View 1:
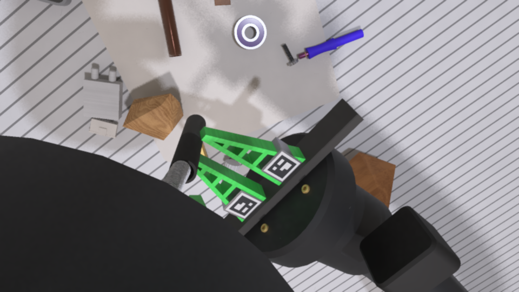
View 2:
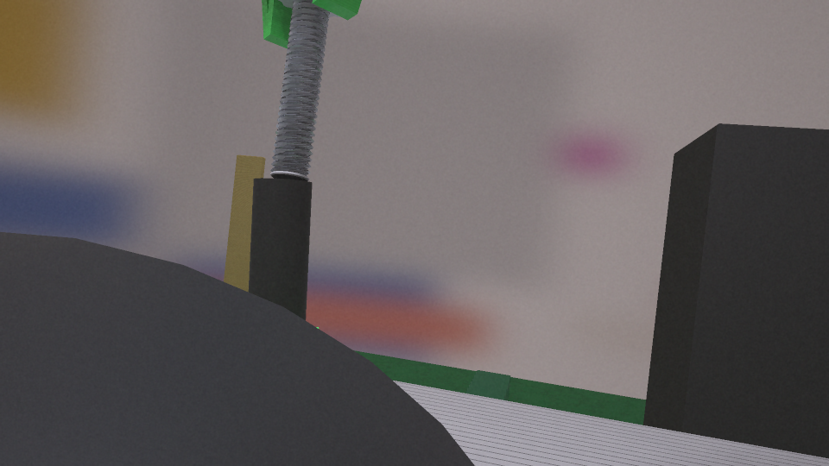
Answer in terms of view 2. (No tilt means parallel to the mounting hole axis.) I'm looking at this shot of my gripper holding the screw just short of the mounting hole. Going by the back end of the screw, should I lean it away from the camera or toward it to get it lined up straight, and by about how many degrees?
Toward the camera, 6.5°

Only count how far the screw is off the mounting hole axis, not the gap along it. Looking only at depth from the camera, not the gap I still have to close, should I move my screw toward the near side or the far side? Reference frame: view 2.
Toward the near side.

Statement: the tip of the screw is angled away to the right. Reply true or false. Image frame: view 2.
false

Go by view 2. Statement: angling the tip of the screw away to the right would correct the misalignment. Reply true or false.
true

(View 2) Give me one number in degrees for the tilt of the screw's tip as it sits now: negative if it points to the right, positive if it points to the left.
+4.5°

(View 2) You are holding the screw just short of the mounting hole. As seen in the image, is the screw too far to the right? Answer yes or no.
Yes
